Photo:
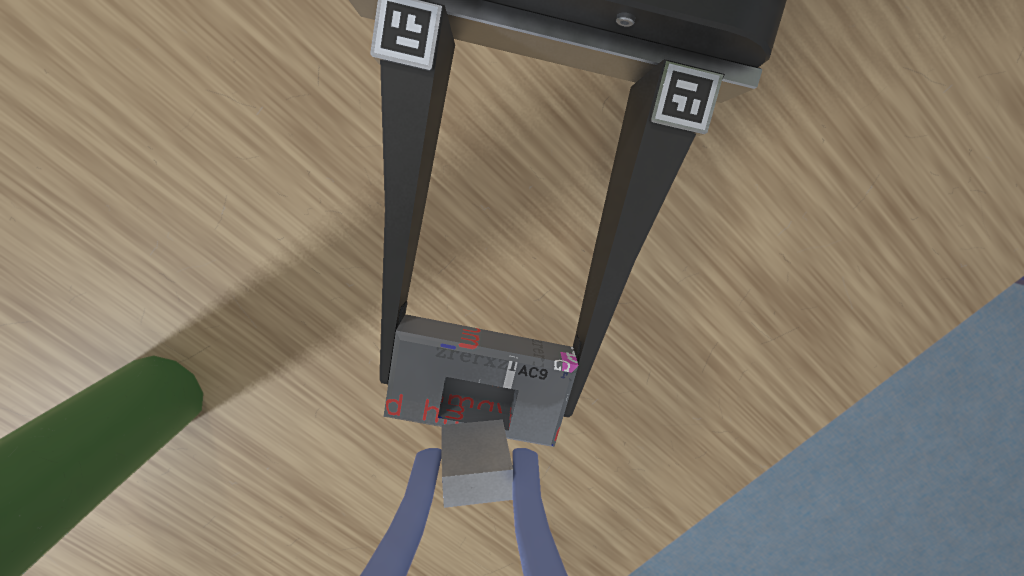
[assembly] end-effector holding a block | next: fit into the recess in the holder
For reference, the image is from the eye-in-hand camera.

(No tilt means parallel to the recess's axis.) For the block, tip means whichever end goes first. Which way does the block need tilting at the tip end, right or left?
Right

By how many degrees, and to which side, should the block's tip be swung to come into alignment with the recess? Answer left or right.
8 degrees, right

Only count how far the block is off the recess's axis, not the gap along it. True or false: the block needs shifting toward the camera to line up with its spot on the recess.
True

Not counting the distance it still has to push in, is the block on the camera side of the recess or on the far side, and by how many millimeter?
On the far side, 4.8 mm.

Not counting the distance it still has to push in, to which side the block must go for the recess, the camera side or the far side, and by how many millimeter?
To the camera side, 4.8 mm.

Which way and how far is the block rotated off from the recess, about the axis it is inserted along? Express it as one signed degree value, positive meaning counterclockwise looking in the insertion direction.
+12°

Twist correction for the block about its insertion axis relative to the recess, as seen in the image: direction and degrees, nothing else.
clockwise 12°
